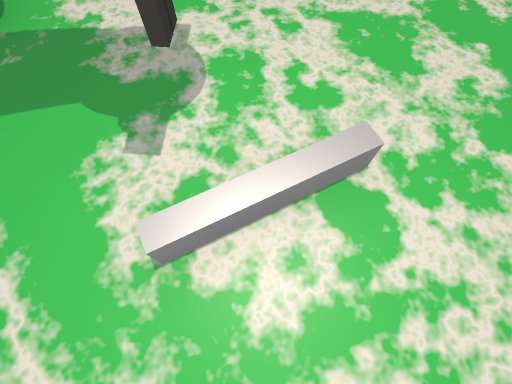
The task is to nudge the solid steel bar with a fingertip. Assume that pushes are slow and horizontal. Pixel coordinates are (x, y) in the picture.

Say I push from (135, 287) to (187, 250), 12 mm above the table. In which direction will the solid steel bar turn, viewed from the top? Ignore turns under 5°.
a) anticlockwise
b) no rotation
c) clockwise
b
